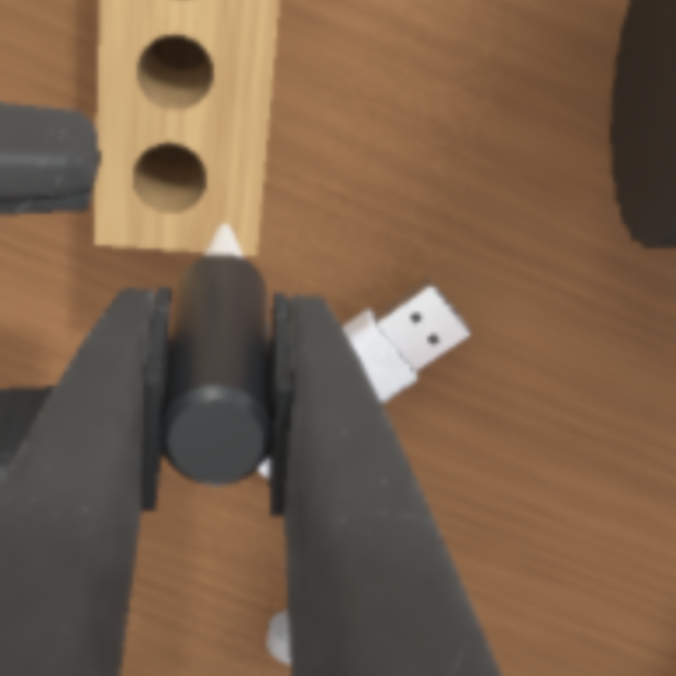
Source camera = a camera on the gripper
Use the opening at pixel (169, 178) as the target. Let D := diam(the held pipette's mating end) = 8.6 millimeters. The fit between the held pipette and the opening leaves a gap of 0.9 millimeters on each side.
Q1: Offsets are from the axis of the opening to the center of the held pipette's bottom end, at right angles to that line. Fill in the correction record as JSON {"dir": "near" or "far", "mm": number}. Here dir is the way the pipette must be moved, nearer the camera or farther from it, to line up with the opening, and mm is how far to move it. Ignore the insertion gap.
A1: {"dir": "near", "mm": 6.8}
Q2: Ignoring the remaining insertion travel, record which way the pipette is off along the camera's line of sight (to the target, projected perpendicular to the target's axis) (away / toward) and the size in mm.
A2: Away, 6.8 mm
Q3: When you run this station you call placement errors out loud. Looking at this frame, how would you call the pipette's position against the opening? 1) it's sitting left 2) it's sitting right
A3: 2
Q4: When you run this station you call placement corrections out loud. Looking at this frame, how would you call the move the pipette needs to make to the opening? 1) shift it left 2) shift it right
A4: 1
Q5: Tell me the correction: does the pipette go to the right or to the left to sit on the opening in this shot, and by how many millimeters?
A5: To the left, 8.4 millimeters
